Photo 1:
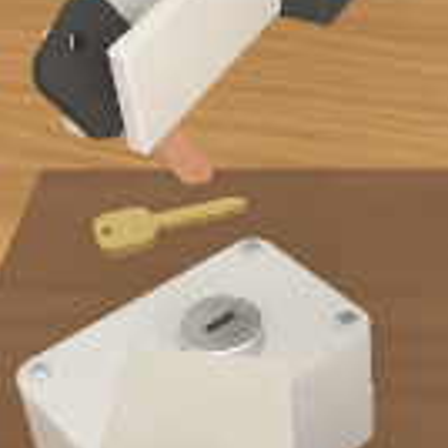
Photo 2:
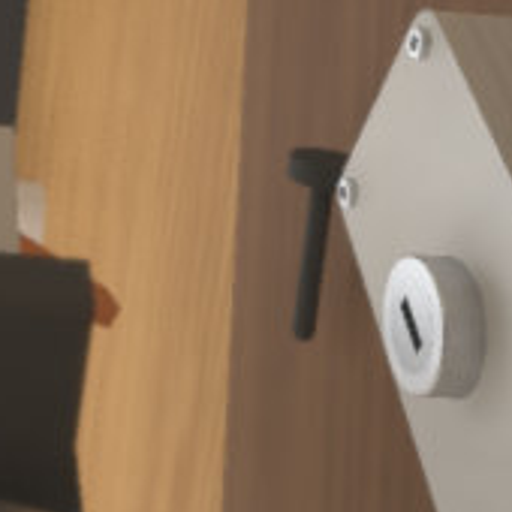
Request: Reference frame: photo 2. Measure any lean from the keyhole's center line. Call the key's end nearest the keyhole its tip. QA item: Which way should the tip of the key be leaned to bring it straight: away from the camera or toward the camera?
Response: The tip should be leaned 9° away from the camera.
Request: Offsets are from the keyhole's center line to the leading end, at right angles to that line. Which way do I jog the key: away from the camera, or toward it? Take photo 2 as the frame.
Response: toward
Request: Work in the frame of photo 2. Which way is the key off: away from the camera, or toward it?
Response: away
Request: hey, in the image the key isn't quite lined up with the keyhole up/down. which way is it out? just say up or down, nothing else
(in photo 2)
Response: down
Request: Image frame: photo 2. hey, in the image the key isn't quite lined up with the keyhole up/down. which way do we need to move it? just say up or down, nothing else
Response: up
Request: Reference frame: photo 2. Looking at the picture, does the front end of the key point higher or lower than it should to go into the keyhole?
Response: lower
